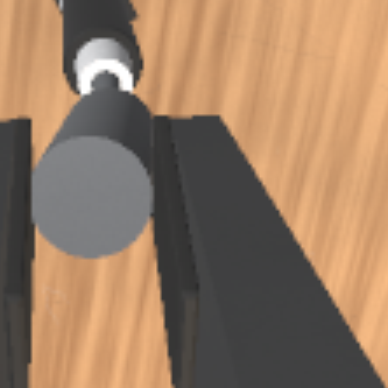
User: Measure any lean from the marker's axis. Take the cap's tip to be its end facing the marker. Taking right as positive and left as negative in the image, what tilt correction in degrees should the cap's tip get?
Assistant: -4°
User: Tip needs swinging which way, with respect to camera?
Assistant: Toward the camera.
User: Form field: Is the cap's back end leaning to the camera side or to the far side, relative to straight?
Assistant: The back end leans 9° to the camera side.
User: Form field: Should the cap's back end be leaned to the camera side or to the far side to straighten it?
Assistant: The back end should be leaned 9° to the far side.
